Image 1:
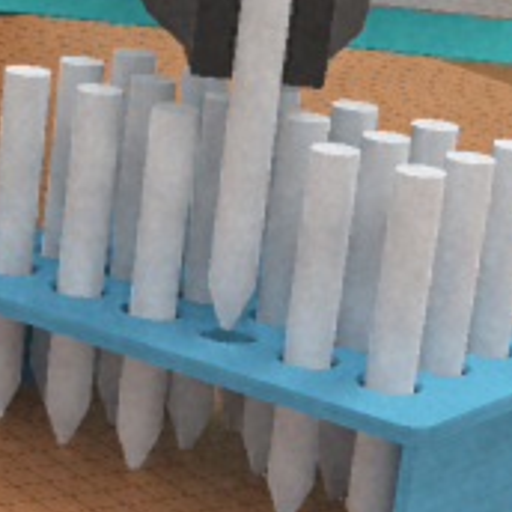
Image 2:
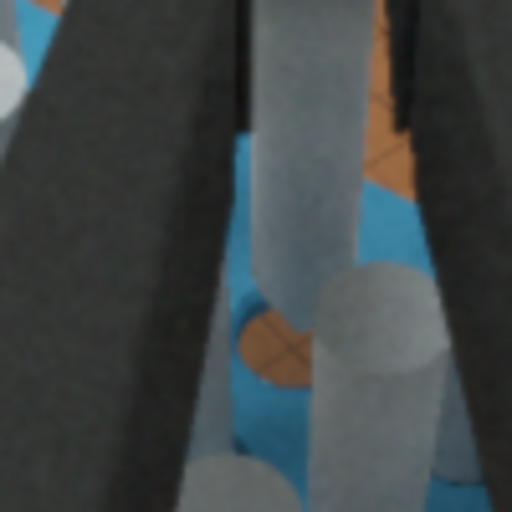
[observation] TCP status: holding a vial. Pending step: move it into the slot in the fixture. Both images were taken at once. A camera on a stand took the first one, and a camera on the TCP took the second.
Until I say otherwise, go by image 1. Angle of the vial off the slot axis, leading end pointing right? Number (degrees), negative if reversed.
0

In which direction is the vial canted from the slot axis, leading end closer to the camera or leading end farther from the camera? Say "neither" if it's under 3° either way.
neither
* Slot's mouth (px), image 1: (228, 333)
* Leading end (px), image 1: (226, 326)
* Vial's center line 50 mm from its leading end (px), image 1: (254, 97)
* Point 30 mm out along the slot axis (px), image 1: (245, 198)
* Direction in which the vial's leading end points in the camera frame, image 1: [-0.08, 0.93, 0.35]
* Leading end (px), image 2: (301, 321)
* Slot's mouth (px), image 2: (295, 332)
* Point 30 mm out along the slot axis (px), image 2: (301, 150)
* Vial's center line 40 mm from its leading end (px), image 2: (311, 60)
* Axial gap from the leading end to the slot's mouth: 1.6 mm
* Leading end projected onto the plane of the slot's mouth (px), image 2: (301, 330)
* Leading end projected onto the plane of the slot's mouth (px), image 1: (225, 333)

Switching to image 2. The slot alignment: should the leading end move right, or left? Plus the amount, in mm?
Left, 0.6 mm
